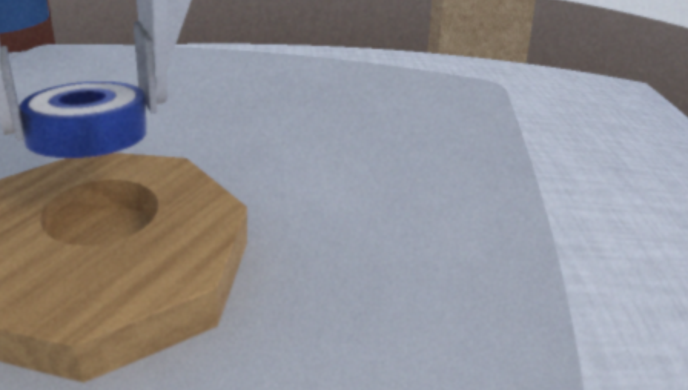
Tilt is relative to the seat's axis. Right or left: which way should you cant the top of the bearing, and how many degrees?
Left, 4 degrees
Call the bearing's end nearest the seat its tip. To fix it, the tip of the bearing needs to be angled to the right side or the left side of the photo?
It needs to be angled to the right side.
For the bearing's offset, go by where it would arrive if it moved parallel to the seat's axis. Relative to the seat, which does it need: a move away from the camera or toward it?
toward
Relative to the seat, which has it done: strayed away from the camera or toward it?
away
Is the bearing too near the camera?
No
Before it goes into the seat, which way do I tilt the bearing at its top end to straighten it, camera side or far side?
Camera side
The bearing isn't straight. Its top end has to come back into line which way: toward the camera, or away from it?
toward
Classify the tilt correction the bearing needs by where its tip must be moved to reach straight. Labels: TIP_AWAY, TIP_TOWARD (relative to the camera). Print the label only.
TIP_AWAY
